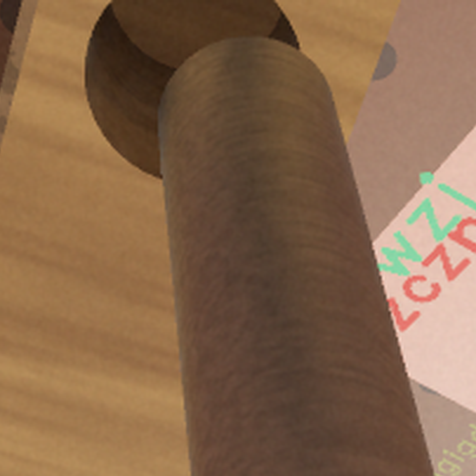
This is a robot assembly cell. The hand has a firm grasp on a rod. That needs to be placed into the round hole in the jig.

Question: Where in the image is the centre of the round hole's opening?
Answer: [194, 78]
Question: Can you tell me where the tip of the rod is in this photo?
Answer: [245, 113]
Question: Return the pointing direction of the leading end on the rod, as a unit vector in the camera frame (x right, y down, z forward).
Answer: [-0.10, -0.68, 0.73]
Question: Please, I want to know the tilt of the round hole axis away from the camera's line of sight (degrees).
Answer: 16
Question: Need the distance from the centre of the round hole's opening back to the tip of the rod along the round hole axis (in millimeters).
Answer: 6.3
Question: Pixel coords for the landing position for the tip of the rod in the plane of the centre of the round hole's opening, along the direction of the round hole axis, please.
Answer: [244, 94]
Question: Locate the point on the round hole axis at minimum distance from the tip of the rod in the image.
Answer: [193, 97]
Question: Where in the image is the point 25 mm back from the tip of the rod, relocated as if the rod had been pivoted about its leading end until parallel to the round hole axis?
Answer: [250, 206]
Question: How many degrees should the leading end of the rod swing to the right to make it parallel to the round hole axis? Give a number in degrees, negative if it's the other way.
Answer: 4
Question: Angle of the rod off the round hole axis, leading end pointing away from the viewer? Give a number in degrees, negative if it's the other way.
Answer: -10
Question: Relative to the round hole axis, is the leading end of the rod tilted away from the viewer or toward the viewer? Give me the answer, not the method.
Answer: Toward
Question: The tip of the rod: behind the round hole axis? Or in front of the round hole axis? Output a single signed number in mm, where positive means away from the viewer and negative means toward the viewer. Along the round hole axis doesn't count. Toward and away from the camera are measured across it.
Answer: 1.6
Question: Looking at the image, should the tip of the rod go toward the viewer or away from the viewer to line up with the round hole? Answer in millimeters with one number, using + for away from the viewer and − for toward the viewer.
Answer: -1.6
